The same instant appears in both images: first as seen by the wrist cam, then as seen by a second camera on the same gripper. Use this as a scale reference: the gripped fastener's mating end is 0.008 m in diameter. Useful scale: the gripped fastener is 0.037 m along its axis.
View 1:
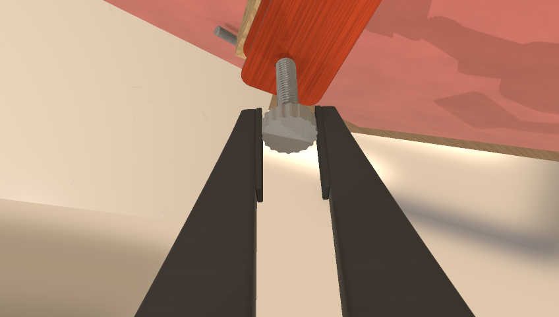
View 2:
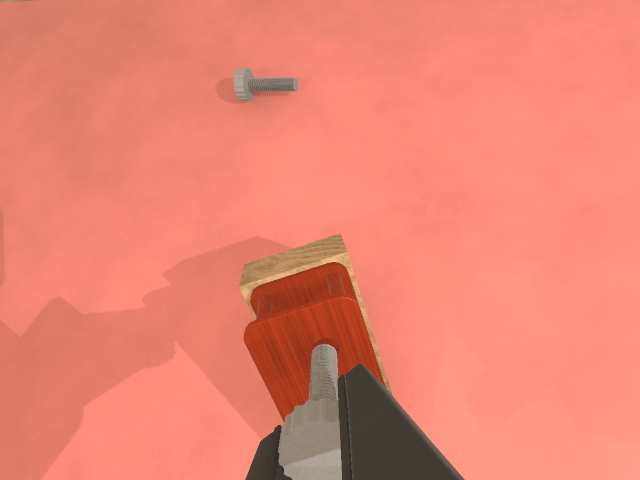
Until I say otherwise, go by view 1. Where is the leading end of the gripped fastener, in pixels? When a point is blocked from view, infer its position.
(285, 65)

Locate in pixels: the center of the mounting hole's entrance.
(283, 61)

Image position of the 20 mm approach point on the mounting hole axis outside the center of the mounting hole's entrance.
(285, 90)

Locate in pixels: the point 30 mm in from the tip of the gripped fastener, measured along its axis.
(288, 121)

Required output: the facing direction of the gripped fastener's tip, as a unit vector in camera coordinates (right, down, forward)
[-0.03, -0.79, 0.61]

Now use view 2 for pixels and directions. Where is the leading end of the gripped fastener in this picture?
(324, 354)

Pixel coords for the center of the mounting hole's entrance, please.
(326, 349)

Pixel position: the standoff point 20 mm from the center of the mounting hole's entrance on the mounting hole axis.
(333, 399)

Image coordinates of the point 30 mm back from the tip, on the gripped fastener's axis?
(323, 431)

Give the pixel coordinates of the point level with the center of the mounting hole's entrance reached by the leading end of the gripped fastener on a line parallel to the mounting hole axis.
(323, 349)

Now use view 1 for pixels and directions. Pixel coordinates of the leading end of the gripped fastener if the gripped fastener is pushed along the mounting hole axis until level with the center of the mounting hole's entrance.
(285, 62)

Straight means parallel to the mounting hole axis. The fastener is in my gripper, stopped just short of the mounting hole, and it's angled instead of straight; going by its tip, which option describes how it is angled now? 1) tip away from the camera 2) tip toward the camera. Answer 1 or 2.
2

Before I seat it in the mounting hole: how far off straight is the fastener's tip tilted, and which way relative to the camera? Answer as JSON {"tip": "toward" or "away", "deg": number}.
{"tip": "toward", "deg": 8}

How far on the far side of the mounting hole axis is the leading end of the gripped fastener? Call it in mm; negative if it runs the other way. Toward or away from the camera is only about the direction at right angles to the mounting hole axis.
0.4

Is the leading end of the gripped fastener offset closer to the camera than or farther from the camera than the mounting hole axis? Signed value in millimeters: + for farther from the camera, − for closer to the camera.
0.4

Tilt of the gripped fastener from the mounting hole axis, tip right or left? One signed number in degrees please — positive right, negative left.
1

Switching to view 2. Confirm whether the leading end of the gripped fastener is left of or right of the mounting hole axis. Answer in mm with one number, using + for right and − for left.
-0.8
